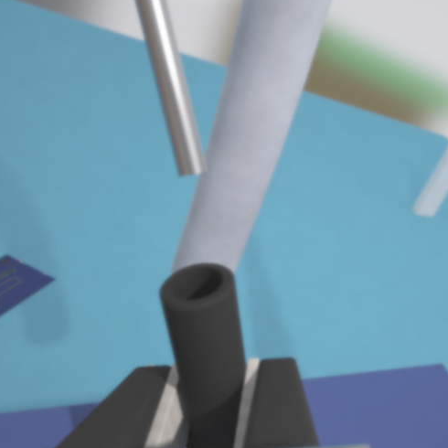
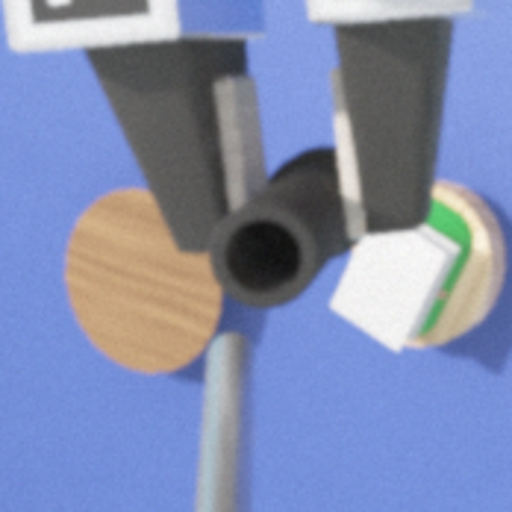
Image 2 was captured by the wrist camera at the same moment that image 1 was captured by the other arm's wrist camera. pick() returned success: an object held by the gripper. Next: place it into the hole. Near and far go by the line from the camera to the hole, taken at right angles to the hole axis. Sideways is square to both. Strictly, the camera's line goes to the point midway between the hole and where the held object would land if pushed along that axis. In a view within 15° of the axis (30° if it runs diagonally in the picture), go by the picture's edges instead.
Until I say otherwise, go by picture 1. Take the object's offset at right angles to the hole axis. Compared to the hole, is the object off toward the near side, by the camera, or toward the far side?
Toward the far side, 5.4 mm.
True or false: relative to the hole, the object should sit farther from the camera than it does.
False
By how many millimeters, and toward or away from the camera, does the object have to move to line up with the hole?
5.4 mm toward the camera.
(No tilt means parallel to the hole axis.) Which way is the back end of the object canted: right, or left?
It's canted left.
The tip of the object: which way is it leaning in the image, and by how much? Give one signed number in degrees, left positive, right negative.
-3.7°
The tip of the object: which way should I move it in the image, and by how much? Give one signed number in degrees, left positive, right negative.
3.7°
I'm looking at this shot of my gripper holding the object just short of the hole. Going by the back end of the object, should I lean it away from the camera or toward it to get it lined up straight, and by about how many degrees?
Toward the camera, 18.1°
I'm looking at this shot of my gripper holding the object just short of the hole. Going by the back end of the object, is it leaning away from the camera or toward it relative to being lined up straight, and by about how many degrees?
Away from the camera, 18.1°
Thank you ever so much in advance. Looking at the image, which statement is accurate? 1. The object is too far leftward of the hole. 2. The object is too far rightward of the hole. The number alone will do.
2
